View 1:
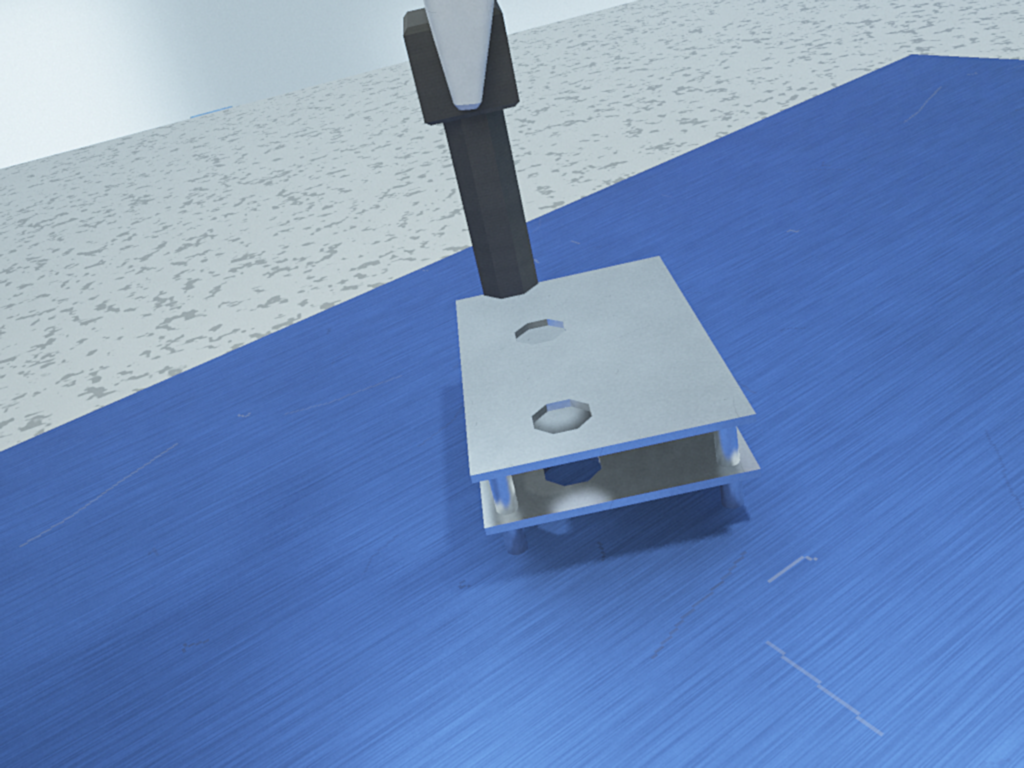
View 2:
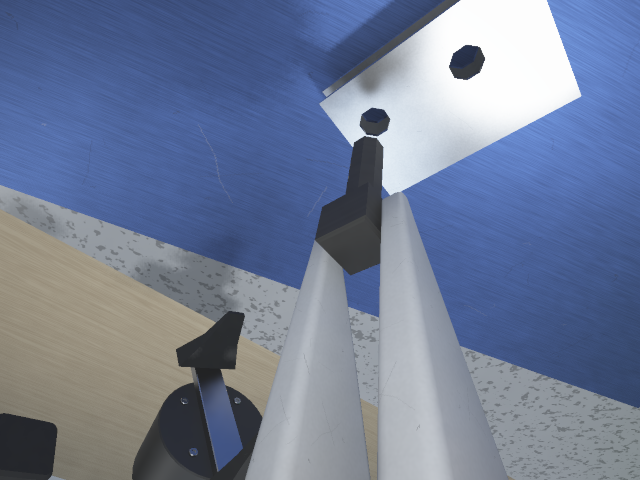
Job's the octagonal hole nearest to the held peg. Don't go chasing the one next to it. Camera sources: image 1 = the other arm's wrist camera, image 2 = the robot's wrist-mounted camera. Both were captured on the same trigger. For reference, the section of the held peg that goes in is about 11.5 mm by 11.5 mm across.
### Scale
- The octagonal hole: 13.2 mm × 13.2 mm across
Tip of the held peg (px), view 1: (510, 284)
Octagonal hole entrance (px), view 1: (561, 416)
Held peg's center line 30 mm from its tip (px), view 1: (479, 144)
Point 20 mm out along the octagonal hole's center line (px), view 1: (545, 337)
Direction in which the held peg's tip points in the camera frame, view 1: [0.19, 0.83, 0.52]
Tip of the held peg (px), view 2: (367, 150)
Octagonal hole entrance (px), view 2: (374, 122)
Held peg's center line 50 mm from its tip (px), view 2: (358, 238)
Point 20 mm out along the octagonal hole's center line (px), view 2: (374, 143)
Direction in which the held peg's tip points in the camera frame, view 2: [0.13, -0.67, 0.73]
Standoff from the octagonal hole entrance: 0.034 m
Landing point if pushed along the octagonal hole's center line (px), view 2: (369, 113)
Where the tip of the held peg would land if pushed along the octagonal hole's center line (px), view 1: (539, 420)
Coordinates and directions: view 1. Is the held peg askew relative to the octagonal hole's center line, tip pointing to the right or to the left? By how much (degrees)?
0 degrees
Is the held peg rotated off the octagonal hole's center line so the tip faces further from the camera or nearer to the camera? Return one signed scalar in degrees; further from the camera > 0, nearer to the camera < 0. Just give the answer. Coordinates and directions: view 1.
2
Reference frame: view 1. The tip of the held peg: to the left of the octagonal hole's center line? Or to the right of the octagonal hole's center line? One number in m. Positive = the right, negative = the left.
-0.005
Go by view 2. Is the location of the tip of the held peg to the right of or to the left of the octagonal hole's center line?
Left
